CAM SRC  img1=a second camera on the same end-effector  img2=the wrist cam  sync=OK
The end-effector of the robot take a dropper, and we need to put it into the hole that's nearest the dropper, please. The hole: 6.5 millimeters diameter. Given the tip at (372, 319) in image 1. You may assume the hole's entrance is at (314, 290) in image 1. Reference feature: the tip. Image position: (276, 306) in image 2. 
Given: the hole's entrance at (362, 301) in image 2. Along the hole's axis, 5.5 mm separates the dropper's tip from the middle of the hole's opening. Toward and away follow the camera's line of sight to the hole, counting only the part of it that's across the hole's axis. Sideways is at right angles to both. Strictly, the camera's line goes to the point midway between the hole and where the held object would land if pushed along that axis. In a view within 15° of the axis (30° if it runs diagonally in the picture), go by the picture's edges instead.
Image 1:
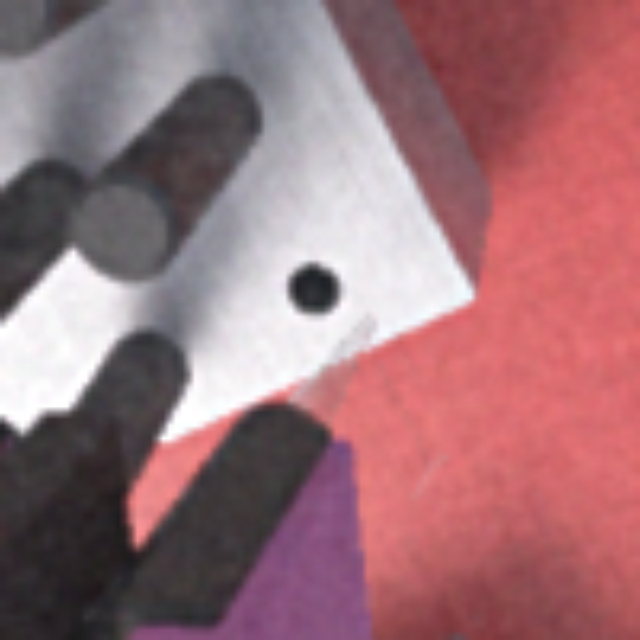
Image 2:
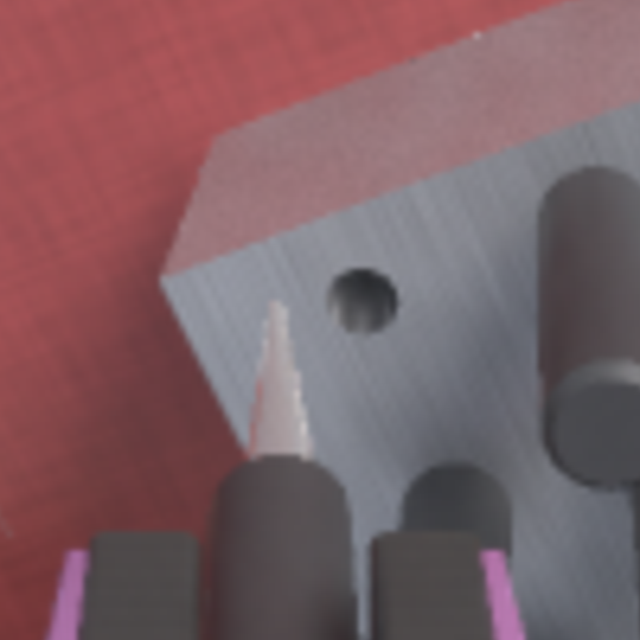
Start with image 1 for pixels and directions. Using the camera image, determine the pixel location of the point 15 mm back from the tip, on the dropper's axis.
(339, 367)

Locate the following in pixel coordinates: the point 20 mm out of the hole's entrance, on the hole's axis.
(285, 355)

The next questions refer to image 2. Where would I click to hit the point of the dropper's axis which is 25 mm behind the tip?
(278, 439)

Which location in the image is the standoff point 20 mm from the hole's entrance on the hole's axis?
(345, 397)

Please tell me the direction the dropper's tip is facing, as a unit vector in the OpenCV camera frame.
[0.00, -0.54, 0.84]

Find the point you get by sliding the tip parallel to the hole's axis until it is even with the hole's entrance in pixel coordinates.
(282, 281)

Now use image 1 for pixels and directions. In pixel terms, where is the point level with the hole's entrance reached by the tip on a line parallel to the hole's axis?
(378, 302)

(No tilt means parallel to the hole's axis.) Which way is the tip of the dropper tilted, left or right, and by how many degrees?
Right, 6 degrees
